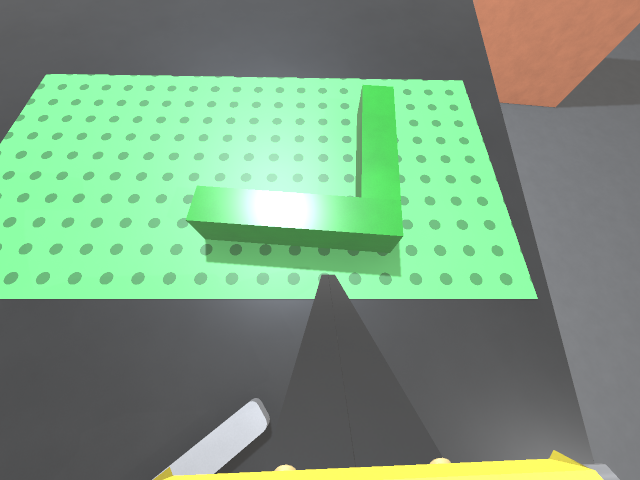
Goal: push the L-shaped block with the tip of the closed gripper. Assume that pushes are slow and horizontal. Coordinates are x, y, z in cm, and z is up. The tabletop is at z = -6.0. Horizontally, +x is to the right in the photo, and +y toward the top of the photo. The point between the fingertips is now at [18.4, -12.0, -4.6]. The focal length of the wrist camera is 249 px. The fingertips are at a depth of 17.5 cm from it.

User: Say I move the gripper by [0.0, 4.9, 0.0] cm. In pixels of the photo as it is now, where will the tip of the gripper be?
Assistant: [326, 219]

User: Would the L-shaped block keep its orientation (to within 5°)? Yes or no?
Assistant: Yes
